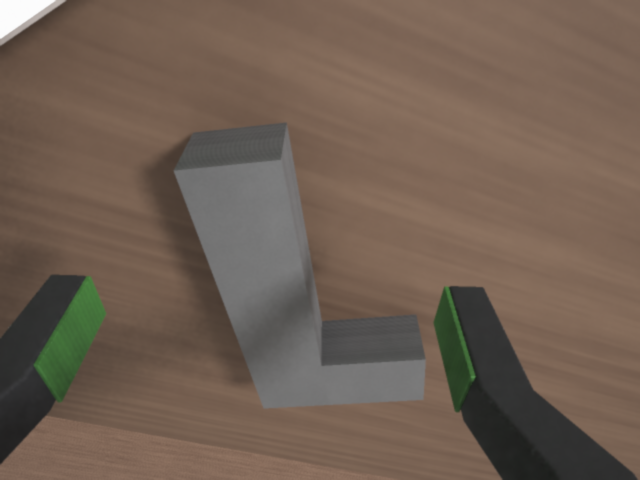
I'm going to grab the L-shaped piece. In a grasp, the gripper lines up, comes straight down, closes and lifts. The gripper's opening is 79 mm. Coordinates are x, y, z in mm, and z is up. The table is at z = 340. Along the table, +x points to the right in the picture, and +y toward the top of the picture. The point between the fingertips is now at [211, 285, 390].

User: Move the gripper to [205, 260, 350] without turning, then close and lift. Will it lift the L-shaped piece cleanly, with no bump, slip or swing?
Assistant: Yes
